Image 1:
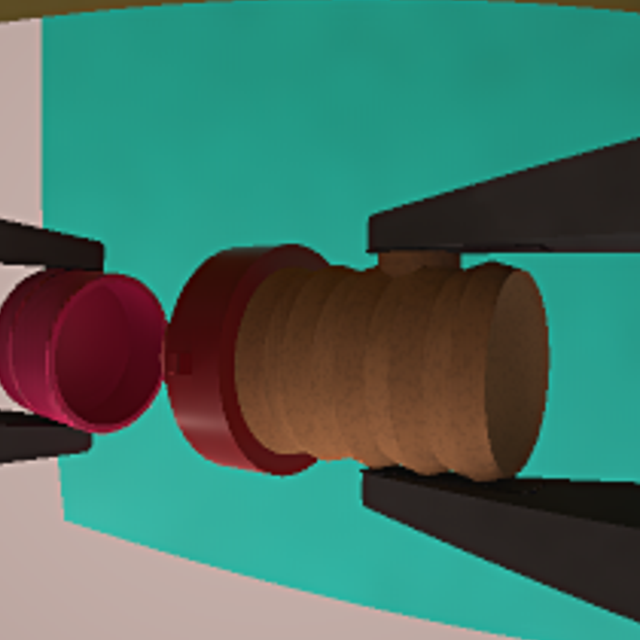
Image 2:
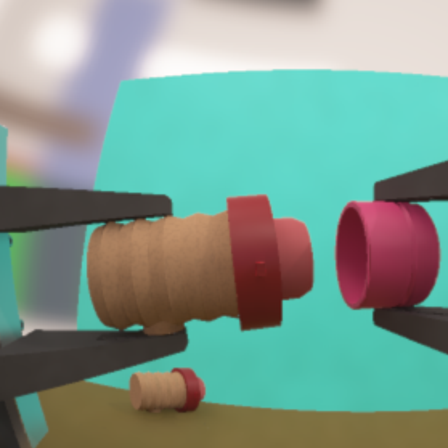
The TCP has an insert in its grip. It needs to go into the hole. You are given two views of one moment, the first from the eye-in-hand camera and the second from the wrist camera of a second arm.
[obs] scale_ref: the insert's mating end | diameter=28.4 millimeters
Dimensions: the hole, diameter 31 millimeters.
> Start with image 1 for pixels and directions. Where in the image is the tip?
(200, 354)
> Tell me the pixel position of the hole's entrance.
(113, 354)
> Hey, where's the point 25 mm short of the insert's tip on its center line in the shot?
(293, 360)
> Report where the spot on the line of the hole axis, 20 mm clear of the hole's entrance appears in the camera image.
(178, 369)
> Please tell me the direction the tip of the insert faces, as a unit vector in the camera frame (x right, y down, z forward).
[-0.80, -0.02, 0.60]
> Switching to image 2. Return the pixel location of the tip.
(305, 256)
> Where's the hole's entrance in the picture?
(349, 255)
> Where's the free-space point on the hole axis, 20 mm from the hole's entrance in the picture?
(287, 256)
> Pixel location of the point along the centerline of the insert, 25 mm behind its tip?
(234, 264)
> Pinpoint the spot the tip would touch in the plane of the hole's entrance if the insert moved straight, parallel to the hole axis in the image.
(336, 256)
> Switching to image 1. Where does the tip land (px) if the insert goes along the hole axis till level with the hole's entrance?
(165, 347)
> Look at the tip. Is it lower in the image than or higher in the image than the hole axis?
Higher
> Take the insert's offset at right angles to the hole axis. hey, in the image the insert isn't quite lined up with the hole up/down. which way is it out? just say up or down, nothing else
up
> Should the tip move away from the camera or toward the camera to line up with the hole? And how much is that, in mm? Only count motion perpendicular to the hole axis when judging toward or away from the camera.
15 mm toward
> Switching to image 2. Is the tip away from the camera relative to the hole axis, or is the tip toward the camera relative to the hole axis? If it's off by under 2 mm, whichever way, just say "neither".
Away
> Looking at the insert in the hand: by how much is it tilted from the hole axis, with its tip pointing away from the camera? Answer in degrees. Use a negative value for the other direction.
0
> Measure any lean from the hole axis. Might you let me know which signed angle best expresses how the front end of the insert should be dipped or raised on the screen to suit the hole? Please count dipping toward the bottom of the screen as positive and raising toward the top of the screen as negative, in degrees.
+5°
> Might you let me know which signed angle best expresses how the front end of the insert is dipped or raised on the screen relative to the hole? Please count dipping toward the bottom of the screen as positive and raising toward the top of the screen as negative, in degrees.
-5°
